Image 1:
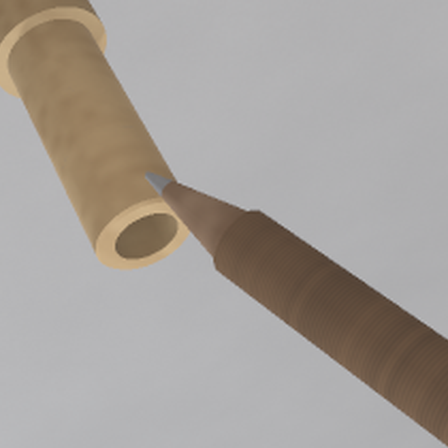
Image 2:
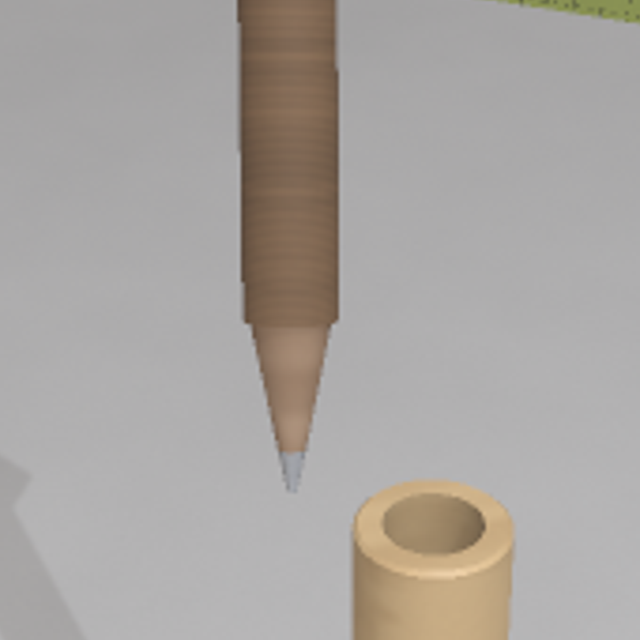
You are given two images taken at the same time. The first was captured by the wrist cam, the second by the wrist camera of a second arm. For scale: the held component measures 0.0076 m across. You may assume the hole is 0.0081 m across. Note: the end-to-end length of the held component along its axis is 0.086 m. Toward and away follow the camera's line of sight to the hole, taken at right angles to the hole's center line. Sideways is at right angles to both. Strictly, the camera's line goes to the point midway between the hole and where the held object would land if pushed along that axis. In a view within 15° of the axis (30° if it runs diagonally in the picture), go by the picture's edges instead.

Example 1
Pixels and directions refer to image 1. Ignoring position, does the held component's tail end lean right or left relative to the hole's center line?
Right
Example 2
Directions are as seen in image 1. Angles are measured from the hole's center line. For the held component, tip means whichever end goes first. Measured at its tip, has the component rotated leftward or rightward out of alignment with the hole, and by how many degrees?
Leftward, 21°
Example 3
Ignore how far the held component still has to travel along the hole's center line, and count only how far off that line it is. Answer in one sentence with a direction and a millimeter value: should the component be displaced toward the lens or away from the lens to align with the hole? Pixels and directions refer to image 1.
It should be displaced 11.3 mm away from the lens.
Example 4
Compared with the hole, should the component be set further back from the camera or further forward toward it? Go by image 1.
Further back
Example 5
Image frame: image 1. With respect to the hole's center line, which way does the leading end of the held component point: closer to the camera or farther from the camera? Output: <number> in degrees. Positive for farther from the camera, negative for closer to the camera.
1
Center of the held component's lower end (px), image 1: [147, 174]
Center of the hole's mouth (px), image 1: [146, 236]
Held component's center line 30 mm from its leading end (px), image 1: [367, 333]
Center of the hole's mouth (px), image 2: [433, 523]
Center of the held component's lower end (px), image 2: [292, 491]
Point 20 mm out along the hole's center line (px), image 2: [439, 302]
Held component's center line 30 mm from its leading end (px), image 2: [288, 114]
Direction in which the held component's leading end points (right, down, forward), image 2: [0.01, 0.98, 0.20]
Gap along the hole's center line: 0.3 mm
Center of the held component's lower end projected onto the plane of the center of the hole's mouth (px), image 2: [292, 494]
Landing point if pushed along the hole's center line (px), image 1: [146, 172]
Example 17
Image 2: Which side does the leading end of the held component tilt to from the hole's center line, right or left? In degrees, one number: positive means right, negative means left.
0
